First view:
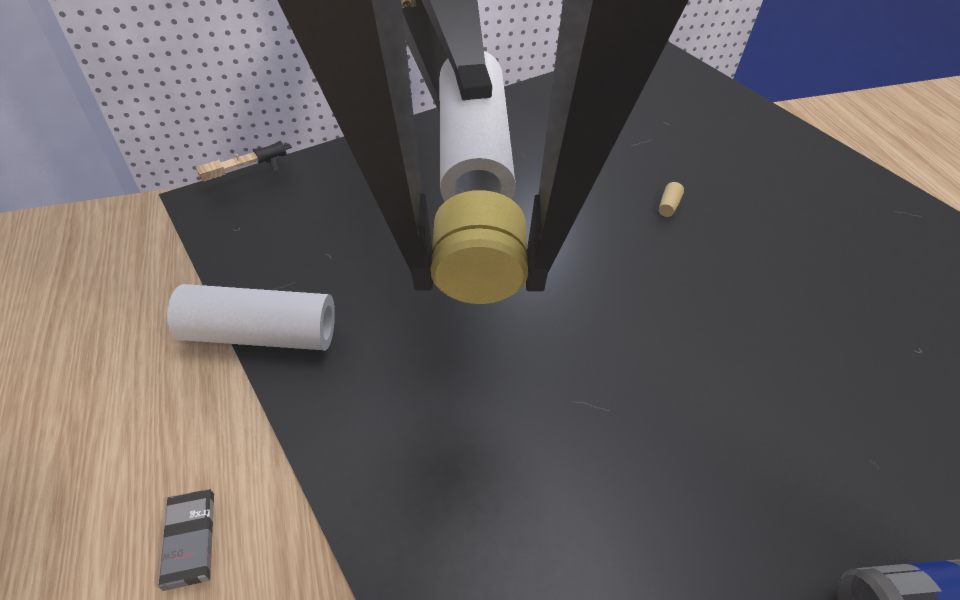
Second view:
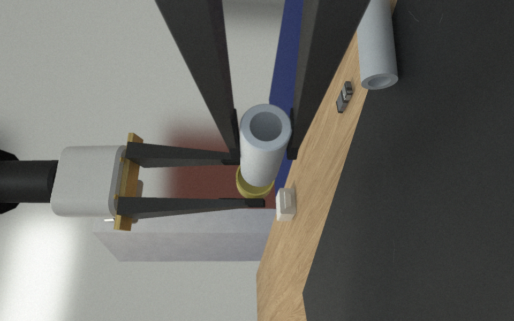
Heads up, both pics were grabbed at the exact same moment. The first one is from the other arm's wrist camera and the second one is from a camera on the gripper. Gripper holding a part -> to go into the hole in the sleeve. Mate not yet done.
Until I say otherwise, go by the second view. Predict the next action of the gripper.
Swing the part's tail end 3° toward the bottom of the picture, pivoting on its tip. Shift the part 2 mm to the left and 1 mm toward the bottom of the picture. Then guide it straight in.

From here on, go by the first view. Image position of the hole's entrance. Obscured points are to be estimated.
[479, 225]

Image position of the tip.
[477, 188]

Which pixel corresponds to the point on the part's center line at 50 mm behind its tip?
[473, 109]

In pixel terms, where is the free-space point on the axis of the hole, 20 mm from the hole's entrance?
[480, 186]

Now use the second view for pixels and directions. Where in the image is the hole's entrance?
[255, 176]

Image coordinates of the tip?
[259, 168]

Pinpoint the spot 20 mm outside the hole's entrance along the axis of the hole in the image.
[256, 170]

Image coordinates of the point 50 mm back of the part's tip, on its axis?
[263, 143]

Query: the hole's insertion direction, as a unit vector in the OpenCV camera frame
[-0.04, 0.28, 0.96]

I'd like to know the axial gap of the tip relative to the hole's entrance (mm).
22 mm

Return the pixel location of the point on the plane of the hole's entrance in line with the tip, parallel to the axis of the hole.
[258, 175]

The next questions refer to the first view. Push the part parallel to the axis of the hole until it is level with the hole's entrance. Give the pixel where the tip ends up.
[477, 229]

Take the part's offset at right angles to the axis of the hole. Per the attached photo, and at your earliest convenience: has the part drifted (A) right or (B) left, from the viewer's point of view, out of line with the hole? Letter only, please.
B

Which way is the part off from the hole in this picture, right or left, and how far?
Left, 1 mm
